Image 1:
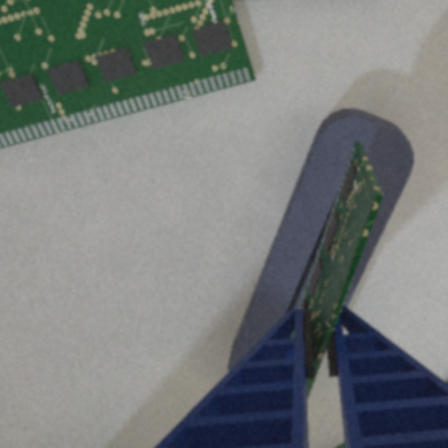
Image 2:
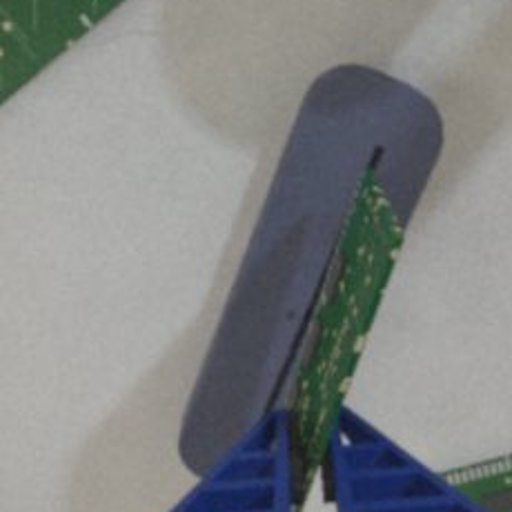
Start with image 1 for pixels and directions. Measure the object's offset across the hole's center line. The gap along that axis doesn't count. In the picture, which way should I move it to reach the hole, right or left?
left
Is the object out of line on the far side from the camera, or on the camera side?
On the camera side, 2.7 mm.
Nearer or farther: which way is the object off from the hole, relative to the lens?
Nearer
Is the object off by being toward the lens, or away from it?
Toward the lens, 2.7 mm.
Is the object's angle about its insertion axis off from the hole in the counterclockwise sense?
Yes.
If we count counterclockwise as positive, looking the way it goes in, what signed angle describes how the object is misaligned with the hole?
4.3°
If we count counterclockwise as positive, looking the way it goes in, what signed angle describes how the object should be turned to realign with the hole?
-4.3°
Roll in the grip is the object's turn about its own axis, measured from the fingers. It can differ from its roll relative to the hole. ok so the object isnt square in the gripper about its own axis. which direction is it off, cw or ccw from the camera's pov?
cw
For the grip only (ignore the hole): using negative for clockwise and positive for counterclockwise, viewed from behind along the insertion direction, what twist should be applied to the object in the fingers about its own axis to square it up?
20.6°
